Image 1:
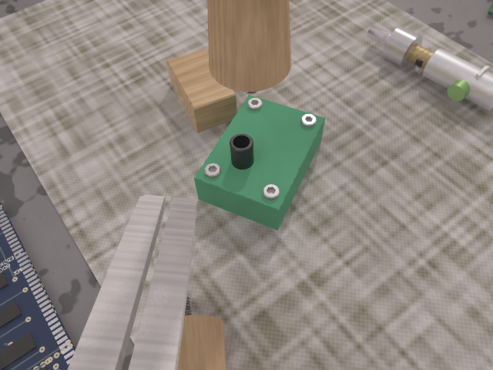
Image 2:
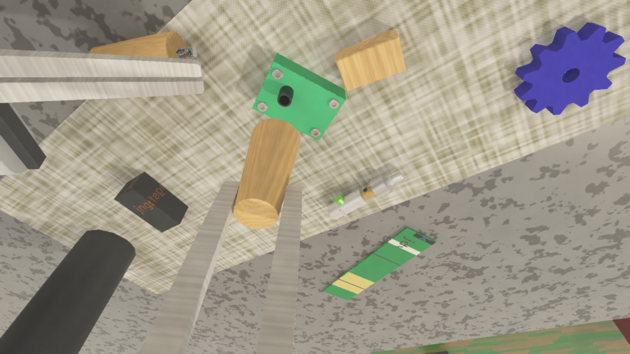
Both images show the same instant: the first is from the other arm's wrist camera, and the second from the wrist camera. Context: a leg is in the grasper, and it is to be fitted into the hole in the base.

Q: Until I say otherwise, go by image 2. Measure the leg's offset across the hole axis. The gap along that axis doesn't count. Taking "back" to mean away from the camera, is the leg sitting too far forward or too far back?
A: too far back
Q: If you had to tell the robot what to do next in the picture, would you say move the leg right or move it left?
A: I'd say move it left.
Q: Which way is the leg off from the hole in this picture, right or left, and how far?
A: Right, 1.2 mm
